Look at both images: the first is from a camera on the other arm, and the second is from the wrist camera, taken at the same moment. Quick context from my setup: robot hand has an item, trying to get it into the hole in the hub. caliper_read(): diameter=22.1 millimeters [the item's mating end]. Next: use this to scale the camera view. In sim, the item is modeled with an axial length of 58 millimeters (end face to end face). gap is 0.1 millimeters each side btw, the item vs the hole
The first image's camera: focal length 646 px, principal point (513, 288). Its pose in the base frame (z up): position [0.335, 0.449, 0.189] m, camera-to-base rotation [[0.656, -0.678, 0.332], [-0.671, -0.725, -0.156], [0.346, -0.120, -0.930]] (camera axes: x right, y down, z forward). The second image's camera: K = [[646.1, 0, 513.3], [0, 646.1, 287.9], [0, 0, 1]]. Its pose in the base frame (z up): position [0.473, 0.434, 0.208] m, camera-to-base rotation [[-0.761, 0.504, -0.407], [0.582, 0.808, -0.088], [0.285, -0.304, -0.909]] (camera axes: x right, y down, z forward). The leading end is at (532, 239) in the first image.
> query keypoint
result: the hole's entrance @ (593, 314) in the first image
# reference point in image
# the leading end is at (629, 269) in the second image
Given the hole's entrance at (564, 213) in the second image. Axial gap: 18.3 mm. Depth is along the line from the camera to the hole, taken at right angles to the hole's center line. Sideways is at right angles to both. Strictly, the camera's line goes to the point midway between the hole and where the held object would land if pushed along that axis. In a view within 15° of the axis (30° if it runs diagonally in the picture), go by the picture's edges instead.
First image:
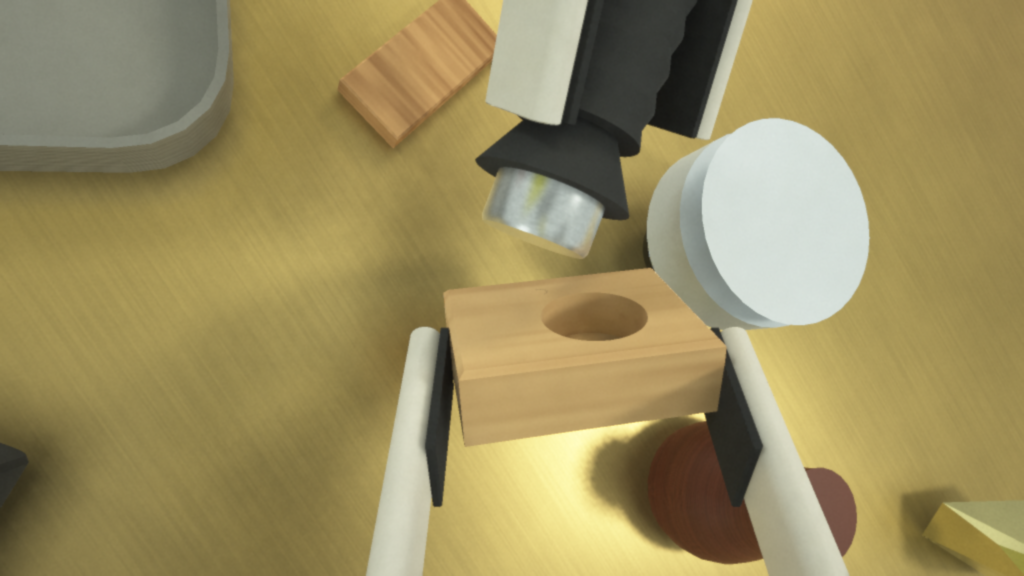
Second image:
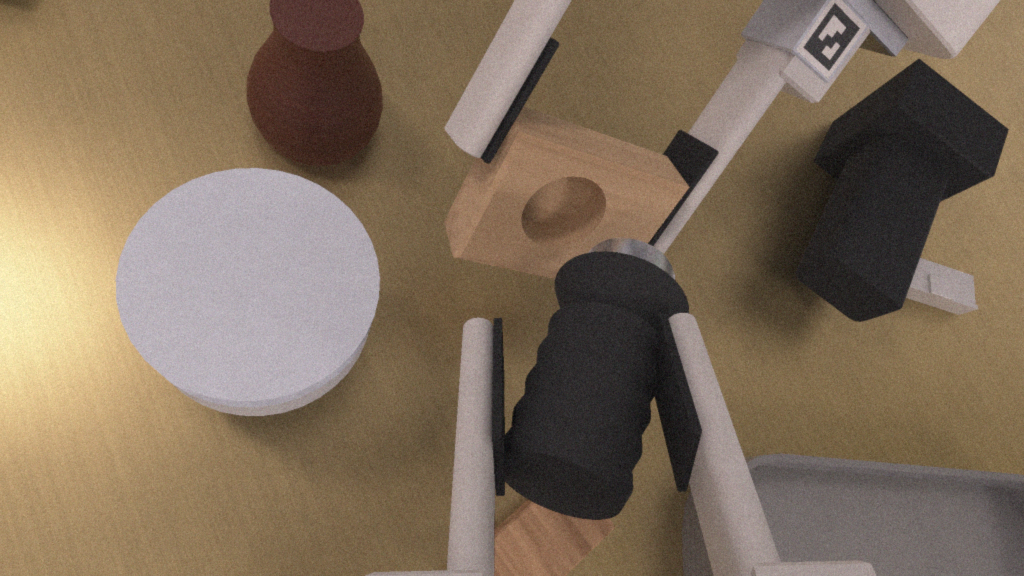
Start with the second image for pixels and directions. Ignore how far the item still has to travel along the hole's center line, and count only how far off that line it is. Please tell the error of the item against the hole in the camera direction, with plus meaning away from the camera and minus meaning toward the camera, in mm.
+9.6 mm

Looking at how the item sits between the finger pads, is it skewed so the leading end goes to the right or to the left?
Right

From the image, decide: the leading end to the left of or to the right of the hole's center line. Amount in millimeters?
8.3 mm right

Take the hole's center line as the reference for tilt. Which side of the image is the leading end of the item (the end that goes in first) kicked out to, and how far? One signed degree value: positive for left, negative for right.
-32°

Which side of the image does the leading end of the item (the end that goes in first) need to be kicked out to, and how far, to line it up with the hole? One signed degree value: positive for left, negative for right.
32°
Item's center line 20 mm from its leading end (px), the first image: (569, 144)
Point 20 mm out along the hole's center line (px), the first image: (594, 224)
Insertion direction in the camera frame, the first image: [0.04, 0.91, 0.42]
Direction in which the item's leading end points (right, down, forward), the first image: [-0.35, 0.93, -0.01]
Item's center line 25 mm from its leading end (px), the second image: (603, 349)
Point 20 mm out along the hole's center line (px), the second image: (588, 265)
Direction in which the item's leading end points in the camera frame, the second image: [0.34, -0.72, 0.60]
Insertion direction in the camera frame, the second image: [-0.23, -0.69, 0.69]
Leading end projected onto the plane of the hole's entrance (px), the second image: (605, 223)
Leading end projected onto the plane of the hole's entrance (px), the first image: (535, 322)

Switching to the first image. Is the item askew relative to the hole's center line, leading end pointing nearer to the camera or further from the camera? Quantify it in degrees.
27 degrees nearer
